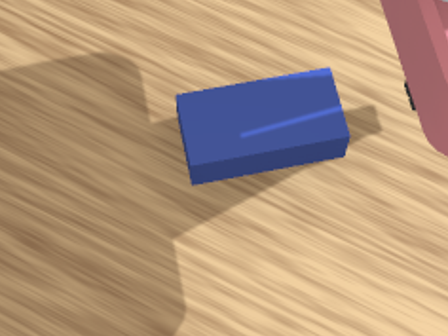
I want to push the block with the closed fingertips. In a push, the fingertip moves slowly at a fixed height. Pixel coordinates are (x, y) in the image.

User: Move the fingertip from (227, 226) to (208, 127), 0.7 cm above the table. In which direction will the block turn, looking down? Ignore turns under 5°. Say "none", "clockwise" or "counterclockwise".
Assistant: clockwise
